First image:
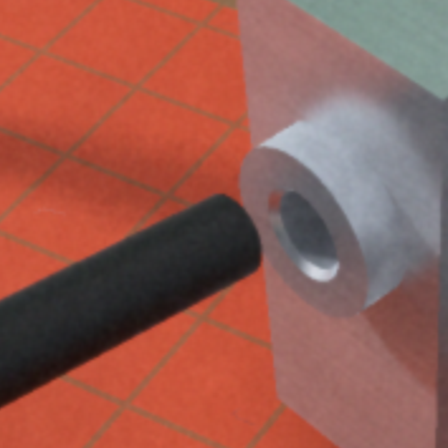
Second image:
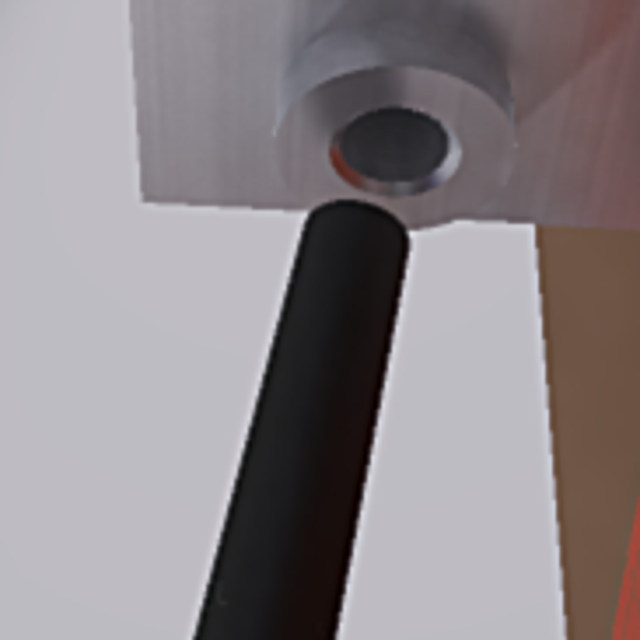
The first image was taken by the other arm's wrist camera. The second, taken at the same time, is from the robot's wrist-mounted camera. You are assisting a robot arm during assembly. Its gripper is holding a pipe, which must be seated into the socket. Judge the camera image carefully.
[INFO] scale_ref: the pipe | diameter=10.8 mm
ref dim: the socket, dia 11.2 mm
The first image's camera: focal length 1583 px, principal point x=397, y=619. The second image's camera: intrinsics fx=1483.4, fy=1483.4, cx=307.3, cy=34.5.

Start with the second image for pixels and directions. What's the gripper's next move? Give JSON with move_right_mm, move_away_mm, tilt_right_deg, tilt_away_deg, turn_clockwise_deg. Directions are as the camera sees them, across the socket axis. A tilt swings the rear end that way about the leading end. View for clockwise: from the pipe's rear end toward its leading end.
{"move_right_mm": 3.7, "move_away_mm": -2.9, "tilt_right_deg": 9, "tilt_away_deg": 3, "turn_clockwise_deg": 0}

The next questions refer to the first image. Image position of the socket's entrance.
x=302, y=234

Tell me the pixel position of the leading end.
x=232, y=235

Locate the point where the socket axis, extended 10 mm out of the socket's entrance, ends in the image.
x=243, y=273

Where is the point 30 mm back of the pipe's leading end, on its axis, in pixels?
x=39, y=333

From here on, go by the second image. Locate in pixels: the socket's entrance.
x=394, y=153

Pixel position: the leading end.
x=356, y=238

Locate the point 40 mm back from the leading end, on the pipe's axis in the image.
x=270, y=616

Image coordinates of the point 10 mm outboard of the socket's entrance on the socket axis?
x=395, y=230

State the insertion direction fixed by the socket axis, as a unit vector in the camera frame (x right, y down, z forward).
[0.04, -0.68, 0.74]

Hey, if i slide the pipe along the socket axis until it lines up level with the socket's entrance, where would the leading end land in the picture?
x=358, y=172

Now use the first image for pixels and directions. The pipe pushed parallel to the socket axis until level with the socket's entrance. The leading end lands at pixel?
x=284, y=201

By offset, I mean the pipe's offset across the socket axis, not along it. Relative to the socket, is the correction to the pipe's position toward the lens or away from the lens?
Away from the lens

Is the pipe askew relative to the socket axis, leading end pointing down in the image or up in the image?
Down
